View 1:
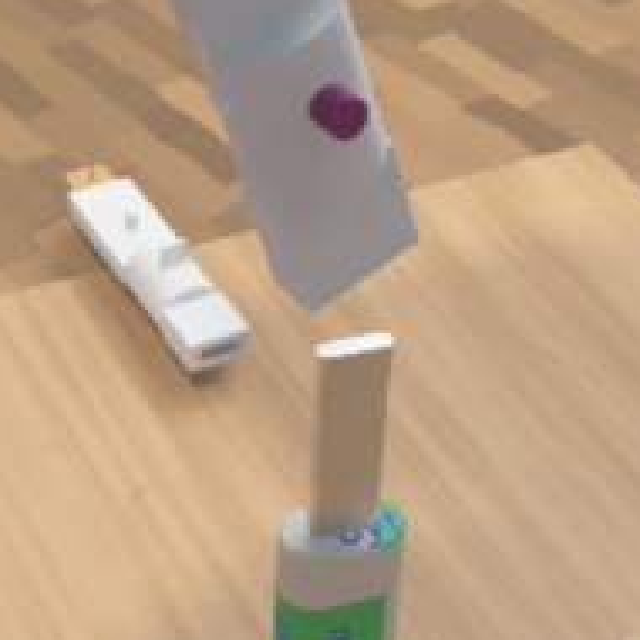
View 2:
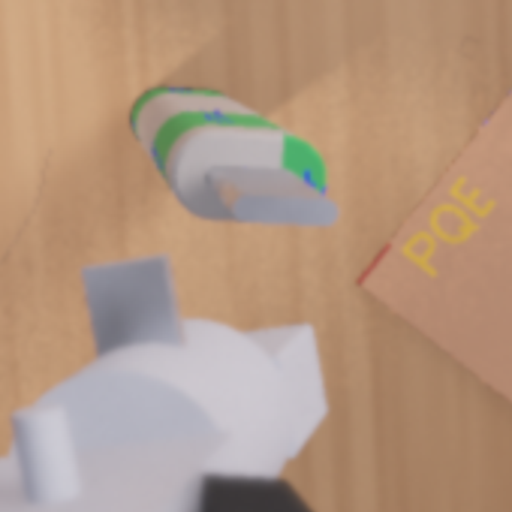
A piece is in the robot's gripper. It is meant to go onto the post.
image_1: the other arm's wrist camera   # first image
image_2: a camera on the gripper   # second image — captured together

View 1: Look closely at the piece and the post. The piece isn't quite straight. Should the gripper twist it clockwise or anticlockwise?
clockwise

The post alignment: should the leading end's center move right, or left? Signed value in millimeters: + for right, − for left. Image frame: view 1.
1.4

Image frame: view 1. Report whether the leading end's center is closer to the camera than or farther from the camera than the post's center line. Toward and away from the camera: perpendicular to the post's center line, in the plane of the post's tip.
closer

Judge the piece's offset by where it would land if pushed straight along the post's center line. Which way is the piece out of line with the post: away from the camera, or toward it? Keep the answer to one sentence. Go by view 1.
It is out of line toward the camera.

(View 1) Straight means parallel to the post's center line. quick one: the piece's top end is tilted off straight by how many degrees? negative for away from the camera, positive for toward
+8°

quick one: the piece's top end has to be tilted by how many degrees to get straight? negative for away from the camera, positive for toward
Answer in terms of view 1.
-8°
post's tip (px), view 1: (354, 345)
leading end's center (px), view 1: (347, 262)
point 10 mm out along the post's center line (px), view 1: (359, 277)
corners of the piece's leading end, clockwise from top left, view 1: (273, 282), (381, 210), (422, 242), (312, 317)
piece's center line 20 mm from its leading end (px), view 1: (301, 119)
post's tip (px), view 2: (285, 210)
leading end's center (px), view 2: (230, 380)
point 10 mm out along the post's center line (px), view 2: (301, 224)
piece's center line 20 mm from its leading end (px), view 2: (171, 436)
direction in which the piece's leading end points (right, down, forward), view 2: [0.33, -0.11, 0.94]
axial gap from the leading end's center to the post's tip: 21.7 mm
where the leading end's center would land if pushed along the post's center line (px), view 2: (207, 330)
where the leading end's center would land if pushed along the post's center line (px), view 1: (337, 417)

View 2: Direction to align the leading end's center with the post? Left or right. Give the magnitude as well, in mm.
7.0 mm right

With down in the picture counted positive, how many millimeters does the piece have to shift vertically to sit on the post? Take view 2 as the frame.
-11.1 mm

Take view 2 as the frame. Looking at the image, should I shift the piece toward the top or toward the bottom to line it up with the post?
Shift it toward the top of the image.
